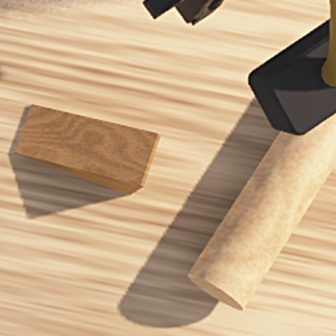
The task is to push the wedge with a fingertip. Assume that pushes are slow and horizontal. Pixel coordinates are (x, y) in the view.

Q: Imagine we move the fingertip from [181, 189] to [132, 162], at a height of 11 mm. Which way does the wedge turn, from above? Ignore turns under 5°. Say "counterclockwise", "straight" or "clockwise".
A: straight
